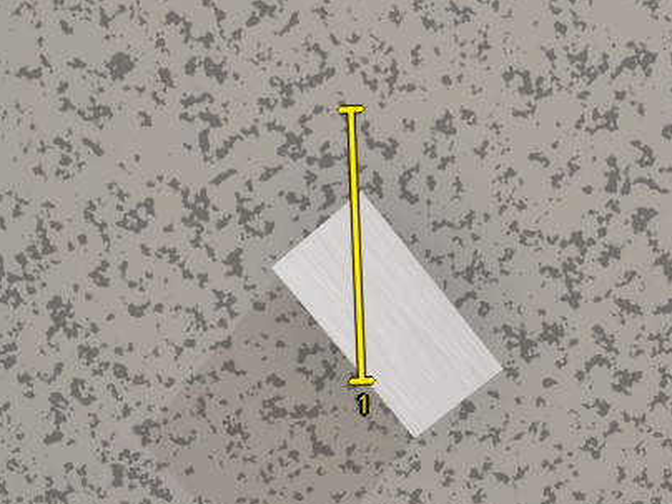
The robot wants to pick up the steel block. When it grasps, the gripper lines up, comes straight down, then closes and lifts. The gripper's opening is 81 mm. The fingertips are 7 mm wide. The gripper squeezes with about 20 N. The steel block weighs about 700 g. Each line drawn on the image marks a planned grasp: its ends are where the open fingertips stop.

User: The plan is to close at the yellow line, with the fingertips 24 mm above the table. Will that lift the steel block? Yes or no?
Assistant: No
